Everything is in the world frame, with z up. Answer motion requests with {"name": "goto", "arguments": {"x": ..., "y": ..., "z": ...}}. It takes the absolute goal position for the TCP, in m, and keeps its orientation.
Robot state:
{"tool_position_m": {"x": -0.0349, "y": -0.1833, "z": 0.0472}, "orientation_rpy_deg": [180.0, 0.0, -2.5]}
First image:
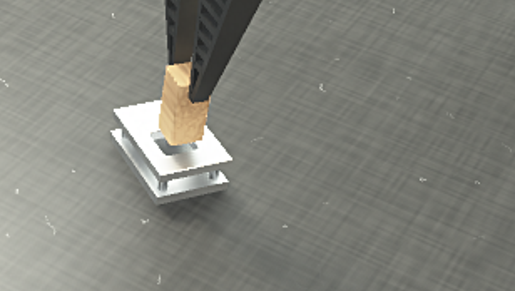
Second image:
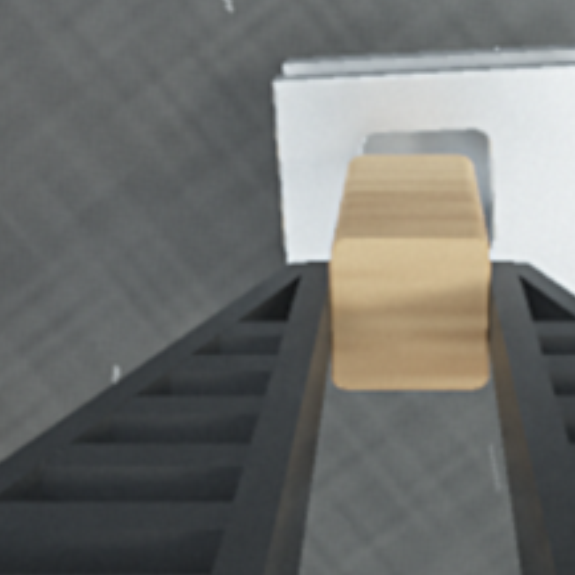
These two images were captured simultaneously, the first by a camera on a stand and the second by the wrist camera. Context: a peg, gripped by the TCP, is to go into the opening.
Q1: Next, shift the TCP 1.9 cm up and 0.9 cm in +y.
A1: {"name": "goto", "arguments": {"x": -0.0349, "y": -0.1743, "z": 0.0662}}
